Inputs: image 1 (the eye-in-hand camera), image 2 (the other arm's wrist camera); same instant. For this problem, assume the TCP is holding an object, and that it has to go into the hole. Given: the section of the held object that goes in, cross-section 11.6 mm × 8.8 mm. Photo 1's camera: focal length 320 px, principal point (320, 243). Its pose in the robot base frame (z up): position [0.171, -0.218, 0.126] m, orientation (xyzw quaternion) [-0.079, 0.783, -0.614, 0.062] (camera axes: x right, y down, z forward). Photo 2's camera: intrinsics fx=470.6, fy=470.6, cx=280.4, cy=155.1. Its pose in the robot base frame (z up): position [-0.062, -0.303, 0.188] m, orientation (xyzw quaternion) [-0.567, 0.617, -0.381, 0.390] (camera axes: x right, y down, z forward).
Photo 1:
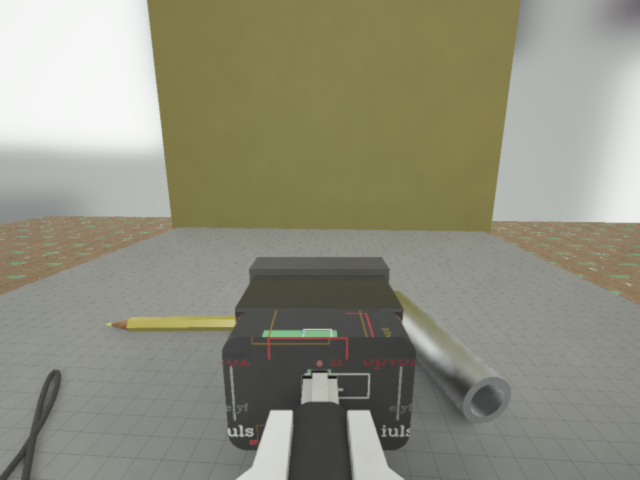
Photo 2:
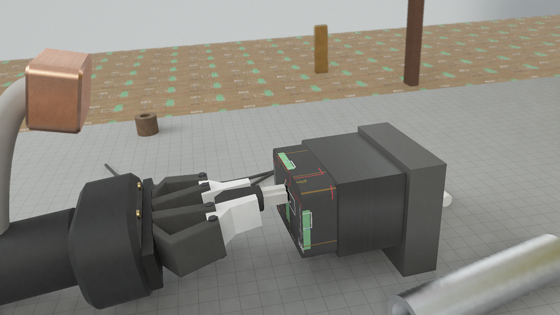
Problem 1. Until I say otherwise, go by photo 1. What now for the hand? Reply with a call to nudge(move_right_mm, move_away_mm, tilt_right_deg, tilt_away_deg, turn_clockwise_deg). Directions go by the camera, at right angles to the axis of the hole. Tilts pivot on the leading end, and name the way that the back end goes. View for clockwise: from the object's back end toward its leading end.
nudge(-0.2, 0.0, 0, 0, 0)
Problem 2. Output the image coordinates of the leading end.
(320, 386)
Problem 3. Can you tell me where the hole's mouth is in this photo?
(319, 384)
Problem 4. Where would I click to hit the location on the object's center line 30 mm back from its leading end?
(320, 465)
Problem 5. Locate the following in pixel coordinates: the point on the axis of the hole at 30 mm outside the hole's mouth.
(319, 461)
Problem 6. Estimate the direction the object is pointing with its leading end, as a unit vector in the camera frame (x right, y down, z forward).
[0.00, -0.24, 0.97]
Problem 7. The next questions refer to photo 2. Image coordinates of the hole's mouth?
(286, 193)
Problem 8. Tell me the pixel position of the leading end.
(285, 193)
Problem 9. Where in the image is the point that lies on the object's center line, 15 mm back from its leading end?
(261, 197)
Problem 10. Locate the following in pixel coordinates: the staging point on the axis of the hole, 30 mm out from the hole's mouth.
(238, 201)
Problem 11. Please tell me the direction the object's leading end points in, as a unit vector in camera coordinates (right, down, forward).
[0.97, -0.15, 0.21]
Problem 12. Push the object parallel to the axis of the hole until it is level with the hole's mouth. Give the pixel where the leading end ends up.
(286, 193)
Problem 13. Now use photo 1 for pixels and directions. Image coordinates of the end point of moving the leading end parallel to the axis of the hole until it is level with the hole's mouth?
(320, 384)
